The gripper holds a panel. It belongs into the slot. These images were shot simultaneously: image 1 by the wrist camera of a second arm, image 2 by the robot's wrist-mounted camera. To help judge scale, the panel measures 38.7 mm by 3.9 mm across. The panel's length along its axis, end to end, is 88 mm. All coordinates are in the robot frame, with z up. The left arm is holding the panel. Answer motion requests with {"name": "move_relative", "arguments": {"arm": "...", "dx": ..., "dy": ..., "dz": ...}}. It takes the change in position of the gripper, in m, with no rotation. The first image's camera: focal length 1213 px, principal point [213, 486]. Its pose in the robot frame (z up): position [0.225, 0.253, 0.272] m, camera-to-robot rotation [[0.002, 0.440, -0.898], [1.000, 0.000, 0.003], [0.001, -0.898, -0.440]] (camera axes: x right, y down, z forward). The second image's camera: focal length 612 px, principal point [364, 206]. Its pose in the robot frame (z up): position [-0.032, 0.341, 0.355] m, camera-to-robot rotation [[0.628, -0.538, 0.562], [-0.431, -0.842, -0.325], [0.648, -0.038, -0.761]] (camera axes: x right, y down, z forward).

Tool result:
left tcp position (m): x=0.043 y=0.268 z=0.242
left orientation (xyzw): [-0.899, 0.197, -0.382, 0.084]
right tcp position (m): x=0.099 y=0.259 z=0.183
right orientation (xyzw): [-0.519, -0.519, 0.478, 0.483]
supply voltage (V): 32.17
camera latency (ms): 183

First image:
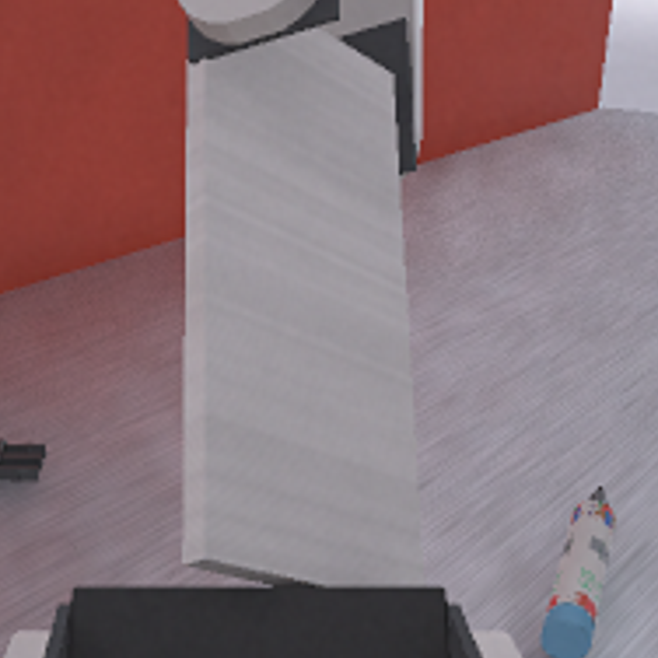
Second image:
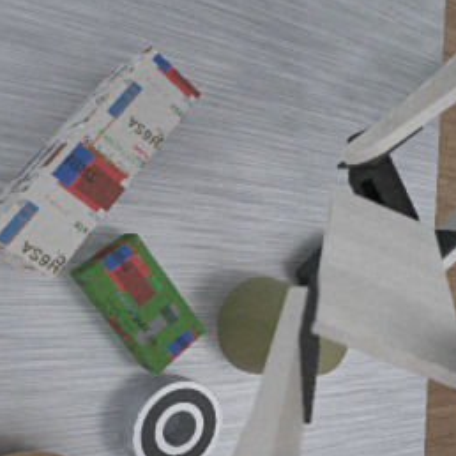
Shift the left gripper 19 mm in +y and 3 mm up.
{"name": "move_relative", "arguments": {"arm": "left", "dx": 0.000, "dy": 0.019, "dz": 0.003}}
